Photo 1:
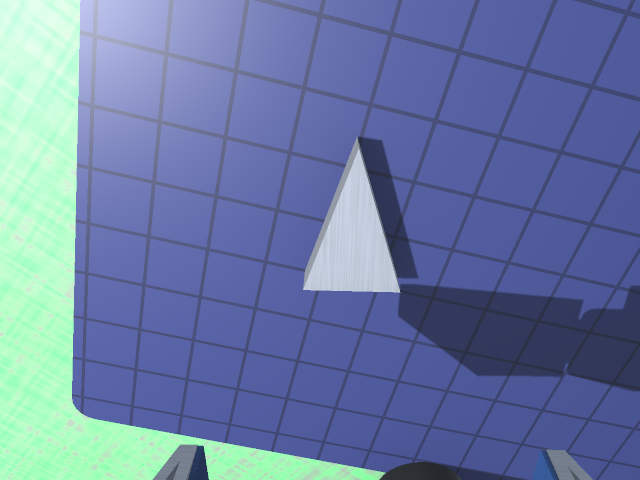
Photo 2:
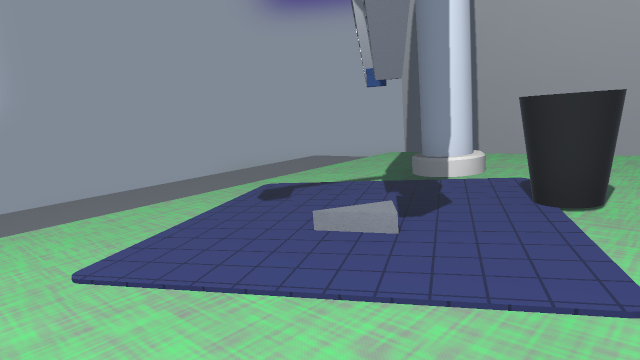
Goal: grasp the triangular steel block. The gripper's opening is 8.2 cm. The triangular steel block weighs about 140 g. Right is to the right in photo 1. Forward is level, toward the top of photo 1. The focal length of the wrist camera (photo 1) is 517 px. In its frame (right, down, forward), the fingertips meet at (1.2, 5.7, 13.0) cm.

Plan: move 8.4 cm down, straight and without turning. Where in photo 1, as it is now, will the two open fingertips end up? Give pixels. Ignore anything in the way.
(252, 286) and (460, 288)

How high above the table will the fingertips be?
1.9 cm

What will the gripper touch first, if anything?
Nothing

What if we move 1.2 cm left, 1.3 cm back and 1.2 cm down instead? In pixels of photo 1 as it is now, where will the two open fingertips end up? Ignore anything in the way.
(180, 460) and (468, 465)
